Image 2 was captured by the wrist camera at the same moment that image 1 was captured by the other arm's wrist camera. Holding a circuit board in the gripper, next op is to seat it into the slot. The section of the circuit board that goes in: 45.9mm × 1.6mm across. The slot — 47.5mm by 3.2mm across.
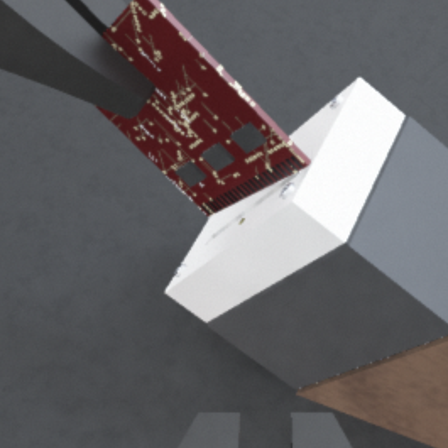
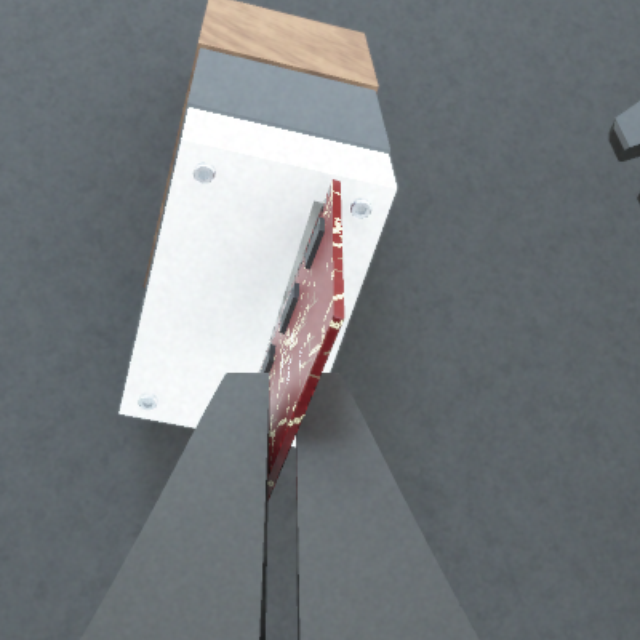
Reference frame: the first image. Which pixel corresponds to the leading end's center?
(255, 192)
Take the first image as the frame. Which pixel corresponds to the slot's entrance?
(249, 208)
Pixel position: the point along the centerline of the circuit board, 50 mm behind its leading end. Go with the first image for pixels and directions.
(103, 38)
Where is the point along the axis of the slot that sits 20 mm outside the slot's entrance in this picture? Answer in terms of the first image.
(185, 159)
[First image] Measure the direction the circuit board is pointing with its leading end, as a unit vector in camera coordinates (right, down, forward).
[0.68, 0.68, 0.25]
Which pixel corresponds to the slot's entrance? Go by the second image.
(290, 301)
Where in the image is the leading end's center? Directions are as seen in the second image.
(297, 281)
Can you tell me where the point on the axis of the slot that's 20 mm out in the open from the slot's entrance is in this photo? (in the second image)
(291, 366)
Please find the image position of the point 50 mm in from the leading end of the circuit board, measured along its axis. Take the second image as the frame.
(284, 445)
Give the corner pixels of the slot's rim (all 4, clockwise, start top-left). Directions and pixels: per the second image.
(313, 200), (330, 204), (269, 390), (254, 387)
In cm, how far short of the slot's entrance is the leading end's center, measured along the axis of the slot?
0.2 cm
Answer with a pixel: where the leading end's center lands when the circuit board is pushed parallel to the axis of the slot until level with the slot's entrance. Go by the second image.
(296, 274)
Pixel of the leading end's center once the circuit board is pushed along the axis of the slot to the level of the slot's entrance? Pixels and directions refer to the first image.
(263, 198)
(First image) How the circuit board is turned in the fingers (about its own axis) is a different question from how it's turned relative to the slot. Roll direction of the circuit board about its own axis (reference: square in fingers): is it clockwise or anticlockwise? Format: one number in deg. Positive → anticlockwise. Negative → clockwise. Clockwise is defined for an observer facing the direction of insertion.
-19
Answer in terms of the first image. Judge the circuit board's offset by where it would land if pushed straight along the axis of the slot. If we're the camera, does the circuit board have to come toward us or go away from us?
away from us
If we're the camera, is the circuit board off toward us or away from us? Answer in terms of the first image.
toward us
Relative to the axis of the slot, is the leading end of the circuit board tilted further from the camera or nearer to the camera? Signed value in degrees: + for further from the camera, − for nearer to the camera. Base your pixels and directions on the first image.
2
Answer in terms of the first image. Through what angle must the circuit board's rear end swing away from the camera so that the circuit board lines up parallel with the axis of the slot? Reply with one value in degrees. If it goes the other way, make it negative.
2
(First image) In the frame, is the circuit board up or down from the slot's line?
It's up from the line in the frame.
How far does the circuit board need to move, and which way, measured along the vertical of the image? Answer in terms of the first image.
4 mm toward the bottom
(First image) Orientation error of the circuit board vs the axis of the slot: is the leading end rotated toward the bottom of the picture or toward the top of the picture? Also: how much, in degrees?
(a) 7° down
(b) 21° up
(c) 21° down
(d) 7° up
a
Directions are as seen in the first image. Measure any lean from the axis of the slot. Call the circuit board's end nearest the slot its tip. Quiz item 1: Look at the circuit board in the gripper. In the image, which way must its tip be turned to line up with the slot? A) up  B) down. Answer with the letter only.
A
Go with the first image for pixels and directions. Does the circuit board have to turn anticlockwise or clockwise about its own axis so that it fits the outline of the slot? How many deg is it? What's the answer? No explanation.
anticlockwise, 4°
